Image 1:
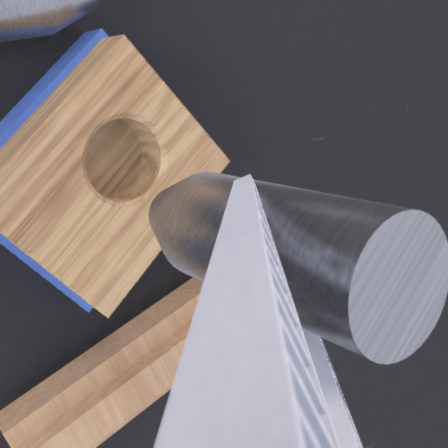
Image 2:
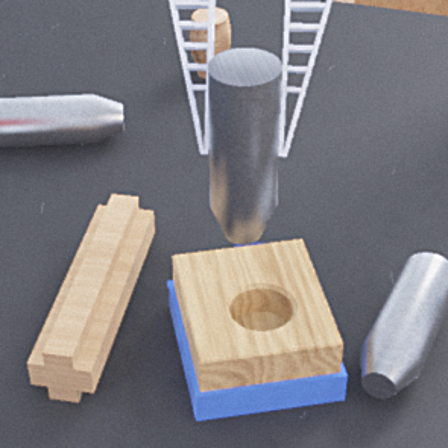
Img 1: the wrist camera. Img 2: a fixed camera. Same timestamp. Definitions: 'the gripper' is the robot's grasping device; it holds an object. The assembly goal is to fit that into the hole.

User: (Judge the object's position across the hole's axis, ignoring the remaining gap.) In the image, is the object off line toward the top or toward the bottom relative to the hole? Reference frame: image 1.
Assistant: Toward the bottom
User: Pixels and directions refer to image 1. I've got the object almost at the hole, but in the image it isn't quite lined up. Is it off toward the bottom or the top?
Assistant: bottom
